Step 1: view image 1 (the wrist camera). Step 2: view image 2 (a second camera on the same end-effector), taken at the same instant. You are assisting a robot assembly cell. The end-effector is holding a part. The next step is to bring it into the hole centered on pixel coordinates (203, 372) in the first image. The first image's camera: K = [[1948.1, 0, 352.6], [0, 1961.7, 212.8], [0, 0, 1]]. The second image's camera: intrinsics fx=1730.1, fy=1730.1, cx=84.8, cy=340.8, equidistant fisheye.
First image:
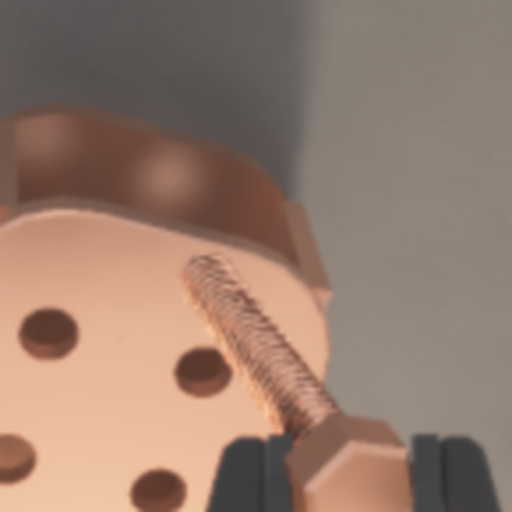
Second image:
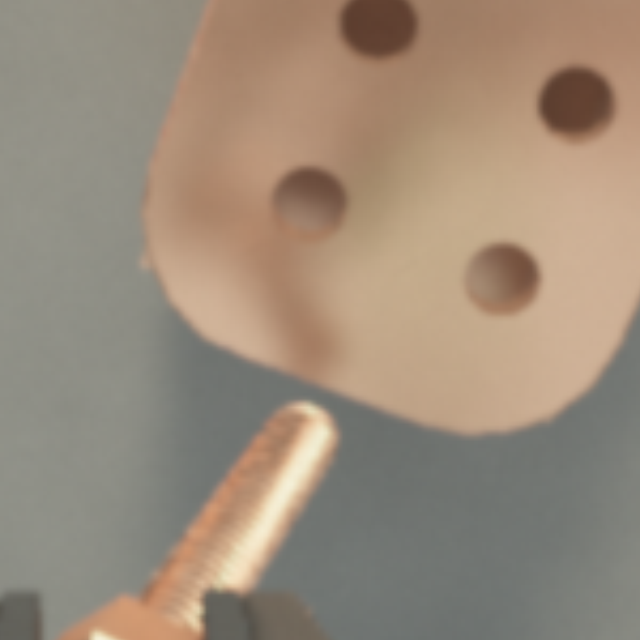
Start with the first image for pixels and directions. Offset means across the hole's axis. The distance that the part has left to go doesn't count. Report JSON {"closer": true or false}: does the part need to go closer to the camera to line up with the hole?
{"closer": false}
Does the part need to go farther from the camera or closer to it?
Farther from the camera, by 16.5 mm.
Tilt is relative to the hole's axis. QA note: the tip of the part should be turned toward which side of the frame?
Right
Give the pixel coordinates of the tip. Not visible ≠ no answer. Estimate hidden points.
(204, 277)
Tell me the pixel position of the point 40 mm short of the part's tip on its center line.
(347, 475)
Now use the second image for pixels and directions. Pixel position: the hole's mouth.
(309, 204)
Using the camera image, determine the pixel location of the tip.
(303, 437)
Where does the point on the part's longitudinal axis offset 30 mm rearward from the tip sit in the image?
(183, 610)
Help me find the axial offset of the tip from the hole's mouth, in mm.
10.0 mm
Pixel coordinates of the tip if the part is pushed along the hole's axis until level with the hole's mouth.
(309, 391)
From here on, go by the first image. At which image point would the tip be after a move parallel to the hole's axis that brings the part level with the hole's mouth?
(196, 234)
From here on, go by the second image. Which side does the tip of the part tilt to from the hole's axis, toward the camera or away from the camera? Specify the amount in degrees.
Toward, 2°
